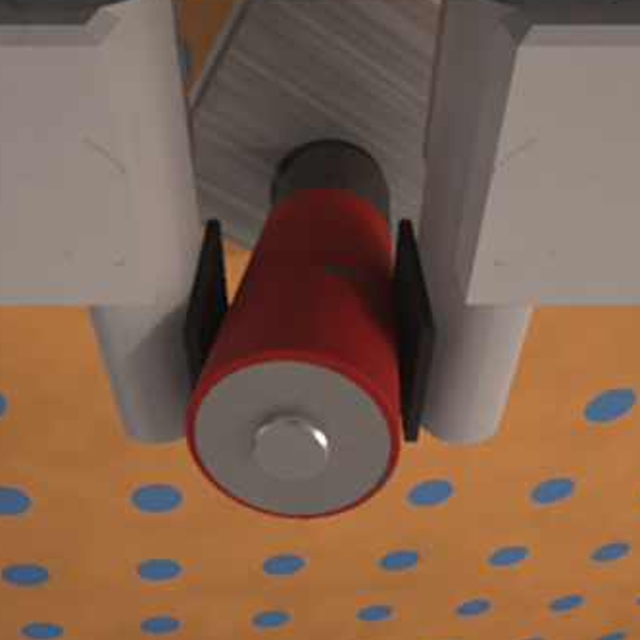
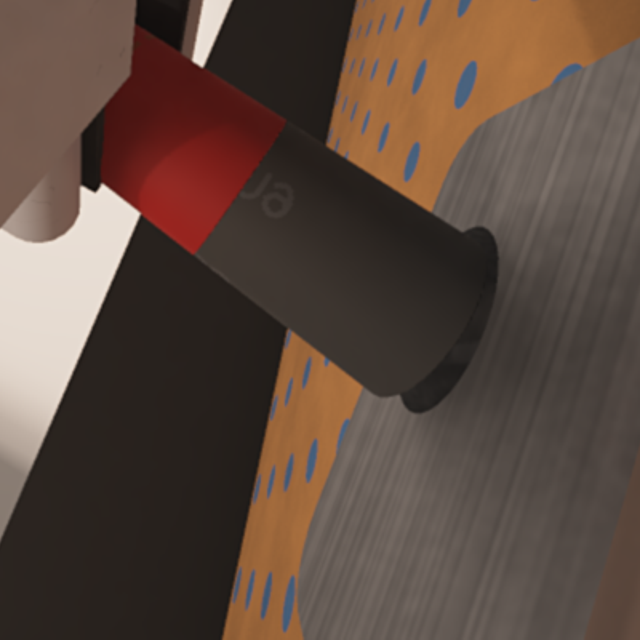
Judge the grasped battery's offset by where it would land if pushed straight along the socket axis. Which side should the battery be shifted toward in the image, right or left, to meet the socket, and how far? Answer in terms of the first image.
Left, 1.1 mm
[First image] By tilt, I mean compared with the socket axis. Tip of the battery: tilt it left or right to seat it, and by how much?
Left by 5°
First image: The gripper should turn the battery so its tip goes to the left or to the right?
So the tip goes to the left.
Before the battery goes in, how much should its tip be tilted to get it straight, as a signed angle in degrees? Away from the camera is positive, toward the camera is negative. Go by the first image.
-9°
